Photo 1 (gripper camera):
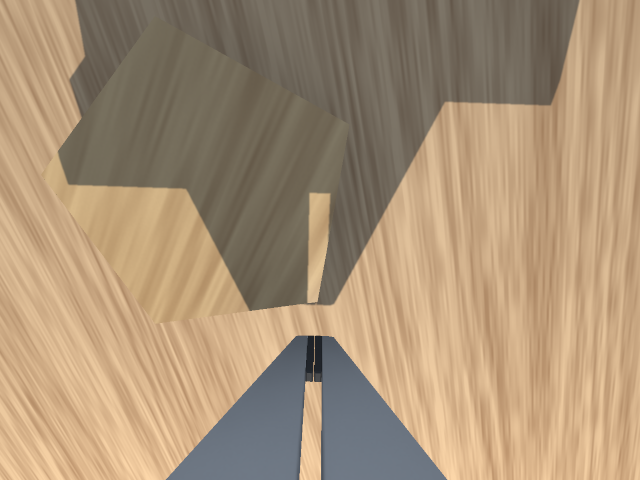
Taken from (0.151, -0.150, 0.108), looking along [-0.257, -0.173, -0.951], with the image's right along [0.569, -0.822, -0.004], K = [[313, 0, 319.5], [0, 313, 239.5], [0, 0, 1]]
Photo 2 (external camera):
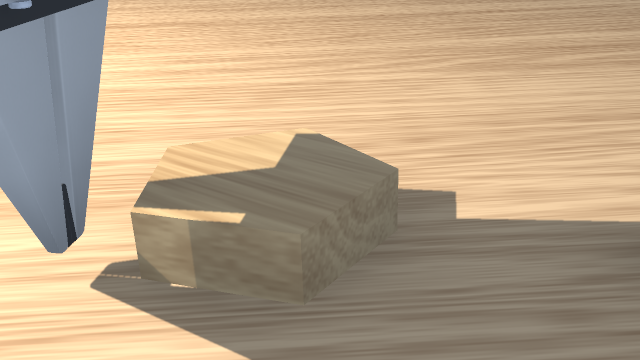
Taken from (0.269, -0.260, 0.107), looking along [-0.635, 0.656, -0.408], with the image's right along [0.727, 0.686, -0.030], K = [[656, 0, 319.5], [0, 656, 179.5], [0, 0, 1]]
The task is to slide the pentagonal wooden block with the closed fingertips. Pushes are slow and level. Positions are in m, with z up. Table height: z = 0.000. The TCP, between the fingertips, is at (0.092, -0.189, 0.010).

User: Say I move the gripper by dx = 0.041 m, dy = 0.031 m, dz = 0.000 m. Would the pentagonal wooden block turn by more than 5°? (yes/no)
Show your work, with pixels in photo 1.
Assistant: The push goes from (314, 339) to (307, 203).
In photo 1, it goes mostly up.
The center of mass is at (217, 194).
The push's line passes right of the center of mass.
Pushing up, right of the center of mass, turns it counterclockwise.
Answer: yes

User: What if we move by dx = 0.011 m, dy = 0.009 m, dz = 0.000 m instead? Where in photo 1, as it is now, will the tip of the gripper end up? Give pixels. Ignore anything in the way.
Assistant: (309, 305)

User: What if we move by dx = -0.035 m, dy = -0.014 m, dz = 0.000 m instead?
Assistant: (293, 416)
